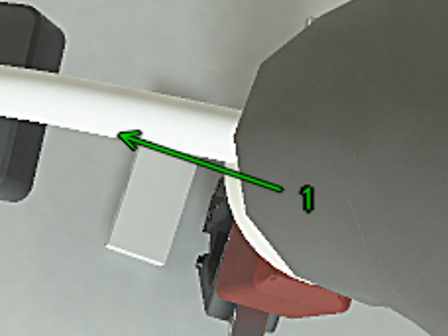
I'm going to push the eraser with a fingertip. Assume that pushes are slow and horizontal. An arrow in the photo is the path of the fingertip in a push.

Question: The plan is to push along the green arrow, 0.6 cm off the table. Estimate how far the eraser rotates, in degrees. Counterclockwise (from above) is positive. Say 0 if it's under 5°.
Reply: 61
